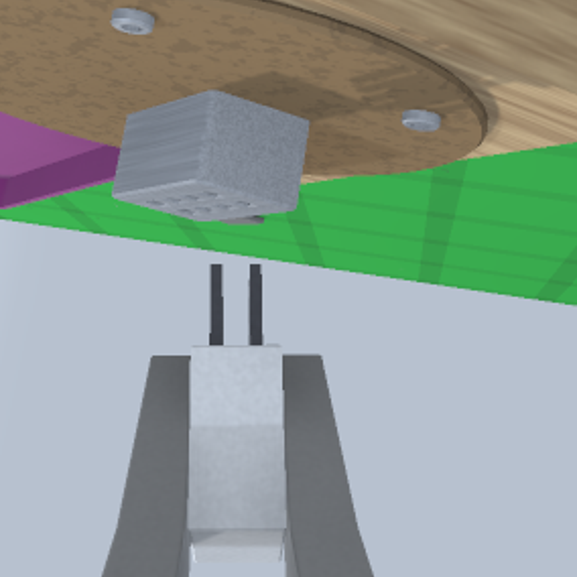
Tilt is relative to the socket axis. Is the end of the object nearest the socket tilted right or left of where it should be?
left

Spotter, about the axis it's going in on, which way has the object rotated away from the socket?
Counterclockwise

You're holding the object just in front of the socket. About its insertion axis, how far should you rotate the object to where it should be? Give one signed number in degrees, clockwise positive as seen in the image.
+32.7°

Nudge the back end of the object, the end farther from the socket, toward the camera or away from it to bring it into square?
Away from it

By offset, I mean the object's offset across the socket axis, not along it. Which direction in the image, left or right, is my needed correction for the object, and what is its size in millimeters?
Left, 7 mm

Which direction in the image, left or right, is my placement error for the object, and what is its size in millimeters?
Right, 7 mm
